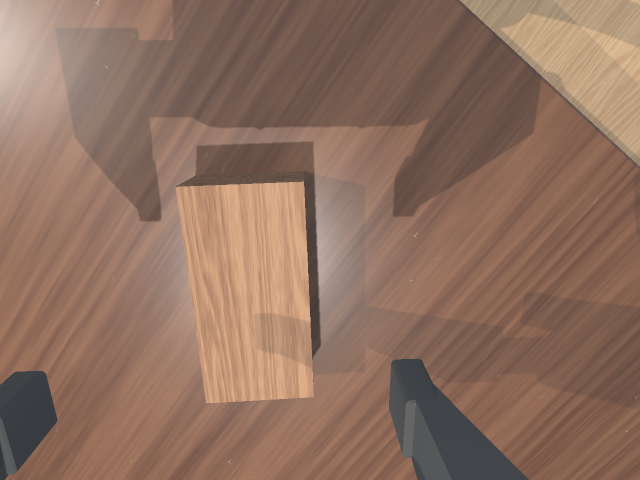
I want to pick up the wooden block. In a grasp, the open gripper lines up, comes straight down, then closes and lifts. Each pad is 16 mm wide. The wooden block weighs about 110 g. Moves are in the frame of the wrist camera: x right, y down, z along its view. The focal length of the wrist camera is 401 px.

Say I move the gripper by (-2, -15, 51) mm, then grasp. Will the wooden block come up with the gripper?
No

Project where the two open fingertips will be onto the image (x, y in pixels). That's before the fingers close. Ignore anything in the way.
(128, 314) and (363, 307)

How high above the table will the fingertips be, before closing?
45 mm

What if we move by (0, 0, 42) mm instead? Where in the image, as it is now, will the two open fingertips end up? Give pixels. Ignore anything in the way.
(122, 355) and (371, 347)

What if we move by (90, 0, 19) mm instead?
(353, 374) and (636, 365)
